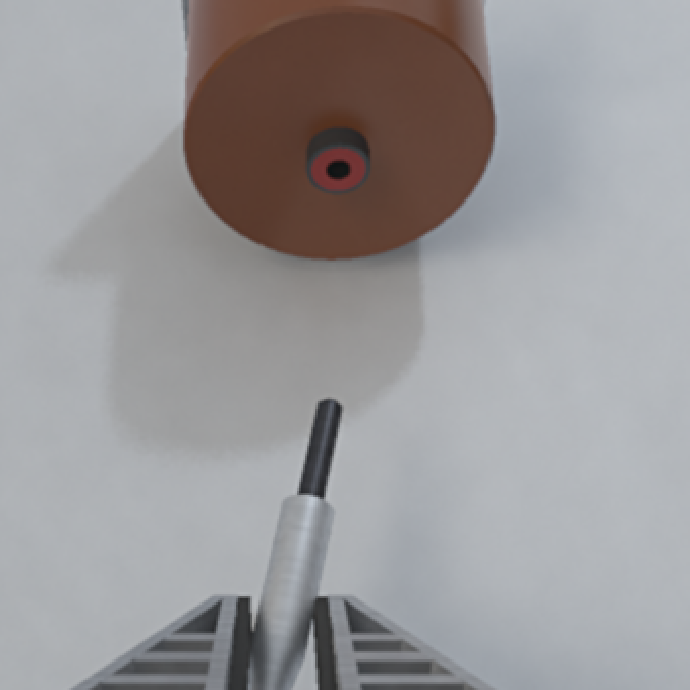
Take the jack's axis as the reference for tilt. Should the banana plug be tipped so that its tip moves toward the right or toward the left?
Its tip should move toward the left.

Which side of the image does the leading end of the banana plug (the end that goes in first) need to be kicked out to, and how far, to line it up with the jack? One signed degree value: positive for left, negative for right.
11.2°

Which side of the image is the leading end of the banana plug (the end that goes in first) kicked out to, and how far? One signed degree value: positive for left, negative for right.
-11.2°

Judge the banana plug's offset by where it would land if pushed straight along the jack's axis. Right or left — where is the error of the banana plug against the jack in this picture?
Left

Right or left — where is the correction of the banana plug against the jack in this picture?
Right

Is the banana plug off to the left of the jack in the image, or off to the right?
It's off to the left.
